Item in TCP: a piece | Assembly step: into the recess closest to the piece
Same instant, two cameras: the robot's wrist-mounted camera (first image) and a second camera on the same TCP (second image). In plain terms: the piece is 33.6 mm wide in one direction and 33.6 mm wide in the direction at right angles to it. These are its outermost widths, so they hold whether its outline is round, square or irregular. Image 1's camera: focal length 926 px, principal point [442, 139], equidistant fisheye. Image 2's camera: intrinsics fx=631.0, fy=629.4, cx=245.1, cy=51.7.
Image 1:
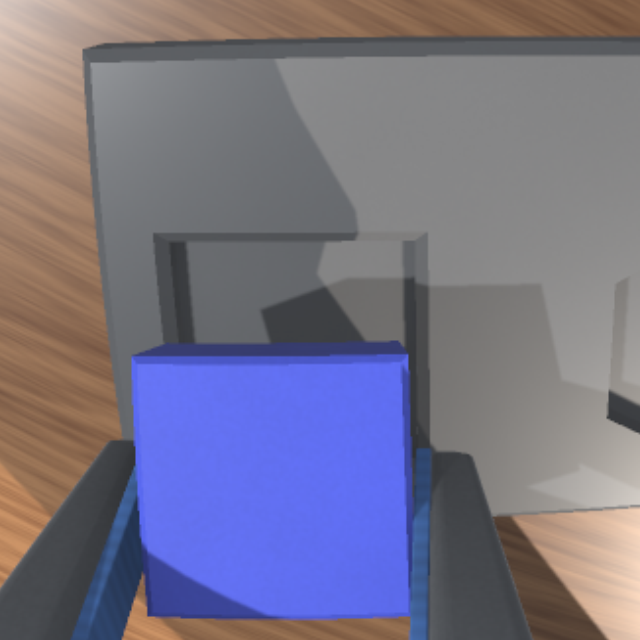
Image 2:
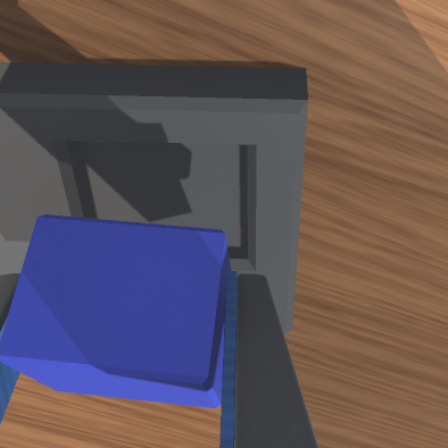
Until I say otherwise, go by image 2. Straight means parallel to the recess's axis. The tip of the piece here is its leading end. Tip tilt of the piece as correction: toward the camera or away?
As correction, the tip should be tilted 20° away from the camera.
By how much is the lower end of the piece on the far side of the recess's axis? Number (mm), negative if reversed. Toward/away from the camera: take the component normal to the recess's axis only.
-7.6
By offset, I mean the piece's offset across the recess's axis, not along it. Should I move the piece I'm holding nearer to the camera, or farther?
I should move it farther.
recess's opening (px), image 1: [295, 360]
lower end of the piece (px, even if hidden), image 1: [286, 455]
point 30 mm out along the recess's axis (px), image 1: [270, 455]
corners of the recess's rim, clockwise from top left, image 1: [166, 245], [415, 244], [418, 463], [189, 461]
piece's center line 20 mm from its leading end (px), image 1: [275, 486]
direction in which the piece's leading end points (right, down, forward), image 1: [-0.10, 0.15, 0.98]
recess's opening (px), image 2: [162, 210]
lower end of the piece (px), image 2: [146, 250]
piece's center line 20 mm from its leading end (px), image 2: [125, 361]
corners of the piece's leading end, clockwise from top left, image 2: [45, 214], [221, 229], [229, 280], [86, 267]
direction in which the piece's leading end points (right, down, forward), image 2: [0.10, -0.81, 0.57]
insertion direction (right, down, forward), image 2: [0.04, -0.58, 0.81]
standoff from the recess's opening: 16.8 mm
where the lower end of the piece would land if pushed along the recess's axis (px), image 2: [159, 186]
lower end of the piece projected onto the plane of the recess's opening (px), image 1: [298, 403]
